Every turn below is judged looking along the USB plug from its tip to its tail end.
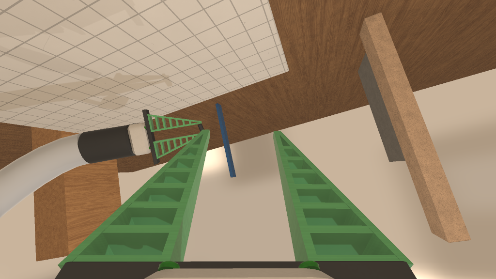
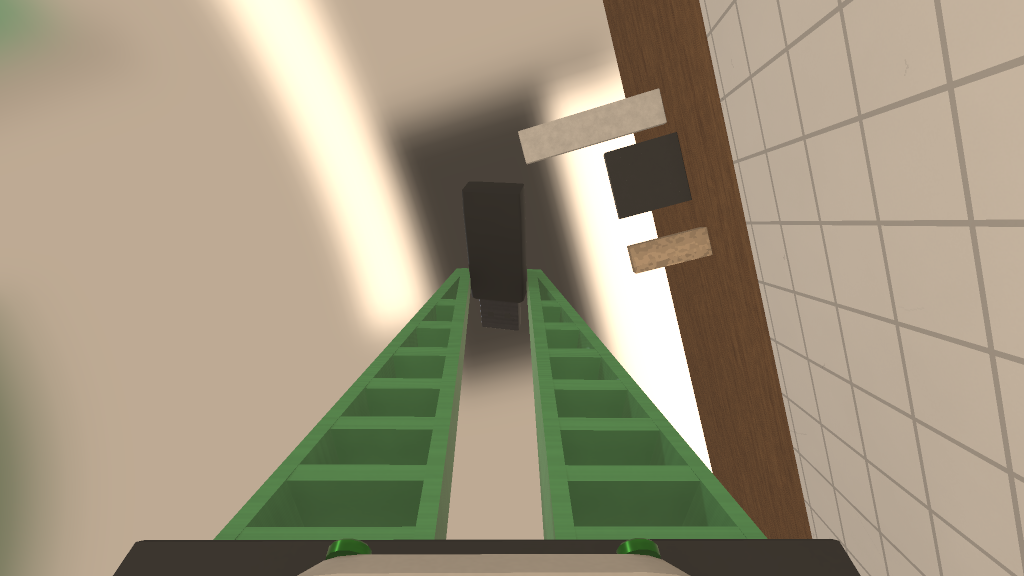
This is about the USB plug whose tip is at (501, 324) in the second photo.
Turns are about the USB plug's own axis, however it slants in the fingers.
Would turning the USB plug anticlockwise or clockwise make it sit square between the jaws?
Clockwise

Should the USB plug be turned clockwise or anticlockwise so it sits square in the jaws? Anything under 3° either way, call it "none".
Clockwise
